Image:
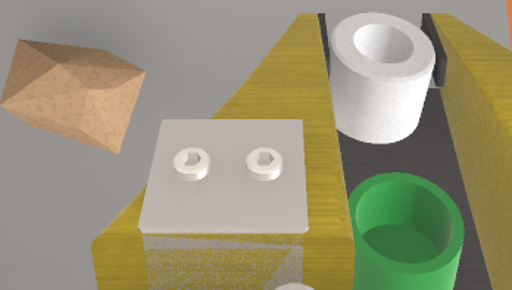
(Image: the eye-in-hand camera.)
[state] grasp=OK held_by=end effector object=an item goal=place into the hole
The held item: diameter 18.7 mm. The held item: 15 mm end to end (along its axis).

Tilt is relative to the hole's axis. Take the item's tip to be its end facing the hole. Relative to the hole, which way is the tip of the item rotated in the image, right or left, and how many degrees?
Left, 5 degrees

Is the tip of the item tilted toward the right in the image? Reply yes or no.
no

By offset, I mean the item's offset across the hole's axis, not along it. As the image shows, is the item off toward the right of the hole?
No

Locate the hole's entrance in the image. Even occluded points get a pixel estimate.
(403, 219)

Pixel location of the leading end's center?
(369, 105)

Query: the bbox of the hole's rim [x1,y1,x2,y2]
[355, 180, 452, 263]

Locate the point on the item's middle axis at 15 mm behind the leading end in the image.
(383, 43)

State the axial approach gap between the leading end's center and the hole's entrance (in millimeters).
29.0 mm

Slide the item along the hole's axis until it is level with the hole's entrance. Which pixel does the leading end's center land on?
(360, 207)

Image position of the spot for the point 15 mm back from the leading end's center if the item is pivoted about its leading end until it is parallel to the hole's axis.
(375, 42)

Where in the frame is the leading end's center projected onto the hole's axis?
(418, 116)
